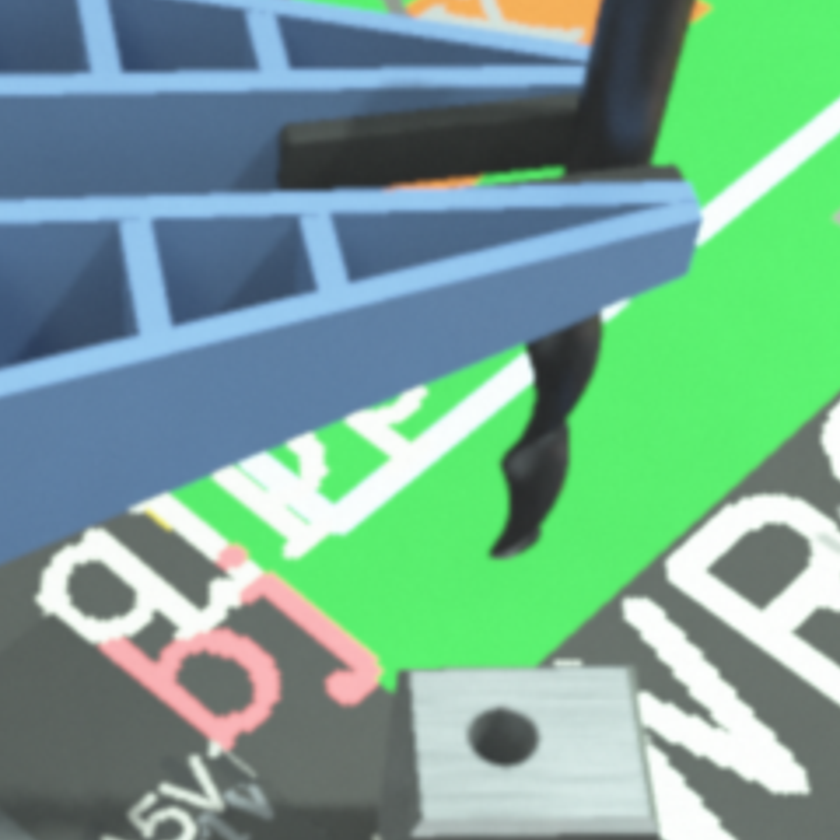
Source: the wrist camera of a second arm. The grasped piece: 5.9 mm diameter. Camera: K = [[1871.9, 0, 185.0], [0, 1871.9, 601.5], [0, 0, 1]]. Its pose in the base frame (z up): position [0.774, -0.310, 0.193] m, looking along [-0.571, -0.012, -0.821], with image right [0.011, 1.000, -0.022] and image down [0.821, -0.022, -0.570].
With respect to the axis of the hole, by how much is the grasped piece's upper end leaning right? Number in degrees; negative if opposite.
1

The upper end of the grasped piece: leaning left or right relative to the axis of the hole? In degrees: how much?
1 degree right

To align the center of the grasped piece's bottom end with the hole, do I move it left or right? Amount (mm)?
2.6 mm right

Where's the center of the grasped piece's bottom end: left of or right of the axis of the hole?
Left

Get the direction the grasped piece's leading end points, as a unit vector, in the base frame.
[-0.01, -0.02, -1.00]

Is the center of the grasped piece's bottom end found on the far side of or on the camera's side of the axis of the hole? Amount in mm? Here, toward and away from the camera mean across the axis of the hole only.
4.8 mm to the far side

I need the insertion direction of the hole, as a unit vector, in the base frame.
[0.00, 0.00, -1.00]

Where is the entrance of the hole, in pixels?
(502, 735)

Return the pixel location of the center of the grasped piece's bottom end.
(515, 542)

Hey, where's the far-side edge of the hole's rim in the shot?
(508, 707)

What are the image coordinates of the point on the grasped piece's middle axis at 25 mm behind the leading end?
(560, 356)

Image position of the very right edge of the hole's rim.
(536, 742)

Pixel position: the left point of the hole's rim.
(468, 727)

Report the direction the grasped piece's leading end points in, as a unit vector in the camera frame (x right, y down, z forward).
[0.00, 0.56, 0.83]

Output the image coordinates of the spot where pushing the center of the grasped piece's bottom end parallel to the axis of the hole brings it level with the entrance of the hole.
(484, 689)
